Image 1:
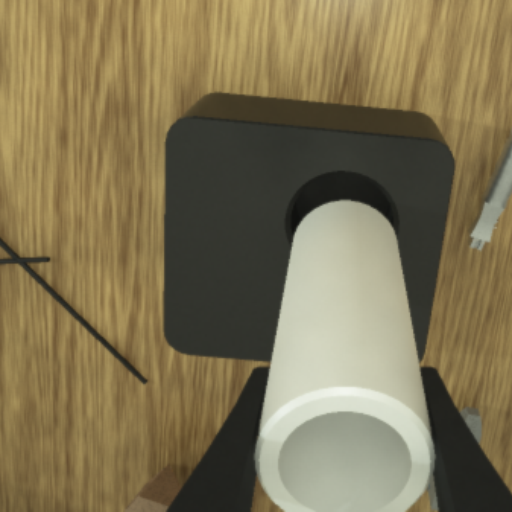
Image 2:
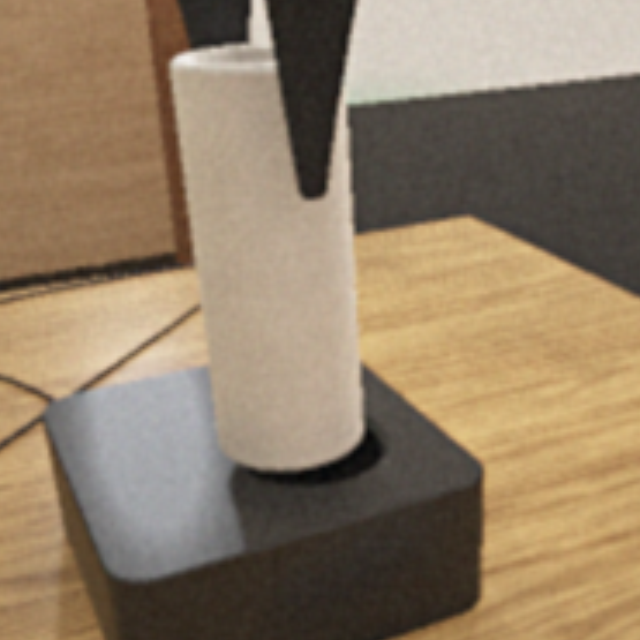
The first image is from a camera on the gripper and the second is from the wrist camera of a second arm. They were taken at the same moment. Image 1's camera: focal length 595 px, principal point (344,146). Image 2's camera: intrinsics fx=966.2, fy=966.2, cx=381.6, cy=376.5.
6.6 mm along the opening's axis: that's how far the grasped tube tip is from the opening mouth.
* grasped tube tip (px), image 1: (345,249)
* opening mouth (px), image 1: (342,225)
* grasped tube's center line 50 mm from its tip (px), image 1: (344,331)
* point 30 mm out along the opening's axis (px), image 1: (341,263)
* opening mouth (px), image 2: (312,444)
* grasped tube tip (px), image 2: (291,431)
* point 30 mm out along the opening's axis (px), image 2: (305,345)
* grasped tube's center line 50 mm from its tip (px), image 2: (275,255)
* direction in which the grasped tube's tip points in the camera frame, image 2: [0.04, 0.90, 0.44]
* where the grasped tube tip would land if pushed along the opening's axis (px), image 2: (292,453)
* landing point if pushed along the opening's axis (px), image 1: (345,241)

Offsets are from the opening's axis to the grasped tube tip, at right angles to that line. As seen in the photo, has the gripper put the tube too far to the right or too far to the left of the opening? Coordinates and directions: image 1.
It has put it too far to the right.

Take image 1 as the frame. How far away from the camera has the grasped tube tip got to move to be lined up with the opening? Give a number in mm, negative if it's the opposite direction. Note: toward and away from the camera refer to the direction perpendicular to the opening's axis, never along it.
-6.7

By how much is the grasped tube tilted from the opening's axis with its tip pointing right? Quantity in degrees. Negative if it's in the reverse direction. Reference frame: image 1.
0

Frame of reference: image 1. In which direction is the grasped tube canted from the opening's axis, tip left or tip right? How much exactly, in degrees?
0°

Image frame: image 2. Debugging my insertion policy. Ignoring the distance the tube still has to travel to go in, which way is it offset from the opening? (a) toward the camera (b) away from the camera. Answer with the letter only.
a

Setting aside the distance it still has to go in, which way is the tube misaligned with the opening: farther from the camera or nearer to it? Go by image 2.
Nearer

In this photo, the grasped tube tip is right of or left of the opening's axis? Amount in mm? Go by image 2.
left, 5.5 mm

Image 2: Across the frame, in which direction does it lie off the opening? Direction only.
left

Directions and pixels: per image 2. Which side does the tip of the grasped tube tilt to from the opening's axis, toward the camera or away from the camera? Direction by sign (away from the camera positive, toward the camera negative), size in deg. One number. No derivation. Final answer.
0
